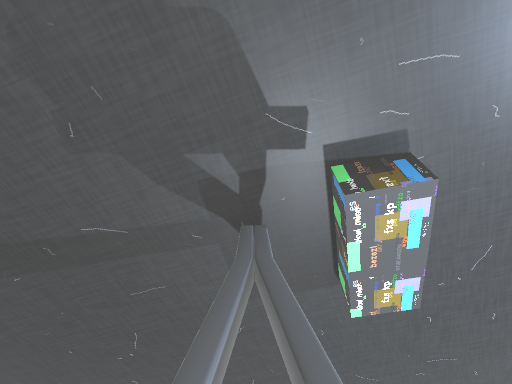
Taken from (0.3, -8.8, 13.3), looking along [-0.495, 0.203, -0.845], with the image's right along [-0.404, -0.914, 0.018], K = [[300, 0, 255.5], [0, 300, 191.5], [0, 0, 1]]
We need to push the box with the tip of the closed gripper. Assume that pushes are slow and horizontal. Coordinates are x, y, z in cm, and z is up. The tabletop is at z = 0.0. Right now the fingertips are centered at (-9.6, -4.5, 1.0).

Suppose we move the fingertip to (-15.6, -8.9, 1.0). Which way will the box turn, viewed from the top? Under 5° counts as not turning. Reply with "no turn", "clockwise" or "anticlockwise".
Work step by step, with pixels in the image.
The push goes from (253, 237) to (359, 283).
In the image, it goes mostly right.
The center of mass is at (378, 241). Projected to the push's height, it's at (375, 237).
The push's line passes below the center of mass.
Pushing right, below the center of mass, turns it counterclockwise.
Answer: anticlockwise

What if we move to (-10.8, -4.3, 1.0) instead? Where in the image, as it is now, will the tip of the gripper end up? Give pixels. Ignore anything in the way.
(259, 254)

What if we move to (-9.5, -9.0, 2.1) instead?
(337, 221)

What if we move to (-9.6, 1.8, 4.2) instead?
(138, 322)
